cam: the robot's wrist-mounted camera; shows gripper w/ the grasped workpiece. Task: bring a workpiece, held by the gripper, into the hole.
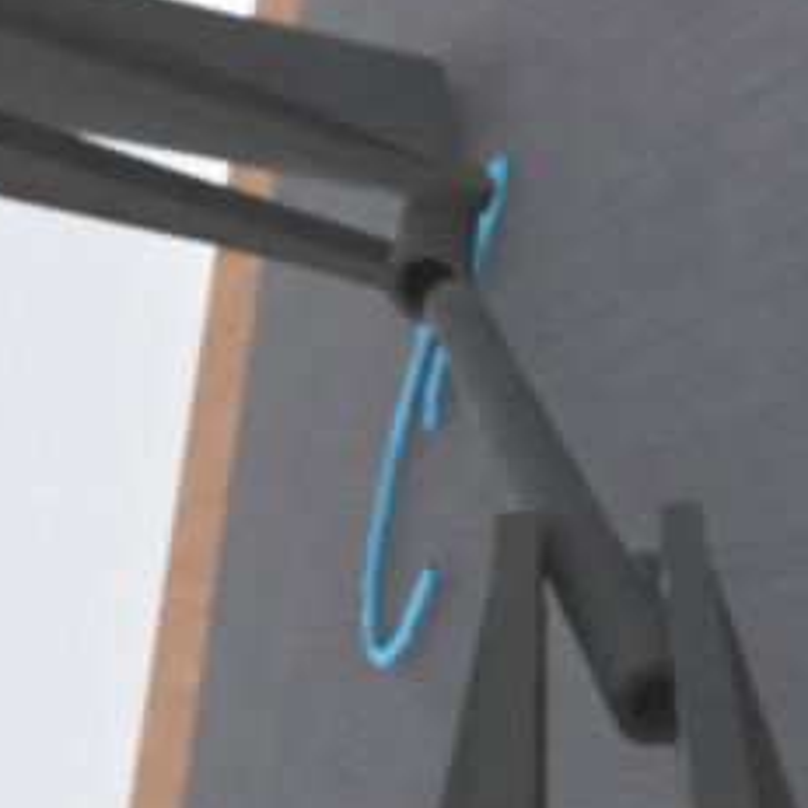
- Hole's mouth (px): [429, 285]
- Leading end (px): [452, 306]
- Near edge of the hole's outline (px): [433, 260]
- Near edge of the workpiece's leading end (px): [456, 279]
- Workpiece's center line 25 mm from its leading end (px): [488, 374]
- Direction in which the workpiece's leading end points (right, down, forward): [-0.21, -0.21, 0.95]
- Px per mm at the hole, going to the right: 7.2
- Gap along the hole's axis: 15 mm
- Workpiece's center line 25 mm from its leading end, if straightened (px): [441, 392]
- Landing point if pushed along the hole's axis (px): [458, 263]

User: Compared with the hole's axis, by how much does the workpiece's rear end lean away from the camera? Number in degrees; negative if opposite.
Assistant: -7

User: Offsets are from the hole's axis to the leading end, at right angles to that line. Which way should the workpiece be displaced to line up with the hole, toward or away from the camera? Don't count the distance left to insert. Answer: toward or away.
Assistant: away

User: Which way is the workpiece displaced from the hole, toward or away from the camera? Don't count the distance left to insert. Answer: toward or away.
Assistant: toward

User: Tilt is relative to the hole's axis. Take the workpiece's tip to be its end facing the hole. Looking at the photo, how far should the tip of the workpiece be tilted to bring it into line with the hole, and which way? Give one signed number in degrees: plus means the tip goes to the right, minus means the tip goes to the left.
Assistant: 12°
